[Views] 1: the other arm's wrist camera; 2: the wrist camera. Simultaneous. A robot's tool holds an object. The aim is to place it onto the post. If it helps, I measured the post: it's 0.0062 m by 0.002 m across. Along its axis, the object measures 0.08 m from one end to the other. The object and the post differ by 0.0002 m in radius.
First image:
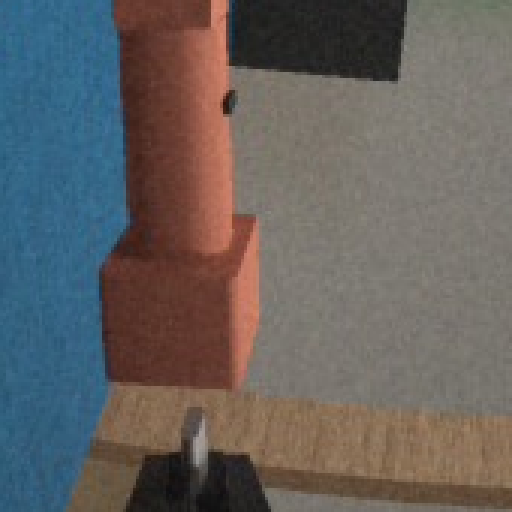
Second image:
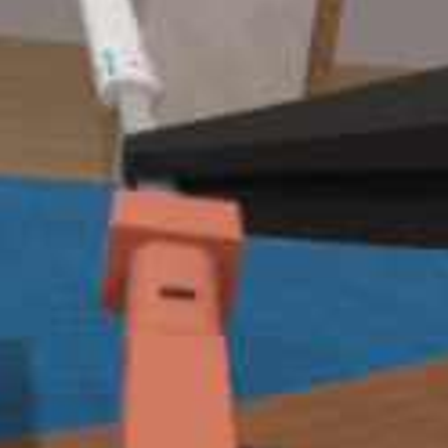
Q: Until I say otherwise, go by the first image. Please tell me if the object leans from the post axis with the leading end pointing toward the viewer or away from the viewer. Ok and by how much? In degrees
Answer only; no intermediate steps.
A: toward, 6°

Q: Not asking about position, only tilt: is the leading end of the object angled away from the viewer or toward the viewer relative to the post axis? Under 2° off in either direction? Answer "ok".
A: toward
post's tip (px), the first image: (192, 421)
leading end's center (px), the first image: (186, 348)
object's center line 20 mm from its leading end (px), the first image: (179, 173)
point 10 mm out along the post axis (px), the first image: (189, 349)
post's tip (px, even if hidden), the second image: (162, 208)
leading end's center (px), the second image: (170, 237)
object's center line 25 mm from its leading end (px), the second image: (171, 321)
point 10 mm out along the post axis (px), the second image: (170, 235)
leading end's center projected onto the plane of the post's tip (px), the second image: (162, 210)
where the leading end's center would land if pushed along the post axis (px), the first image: (190, 421)
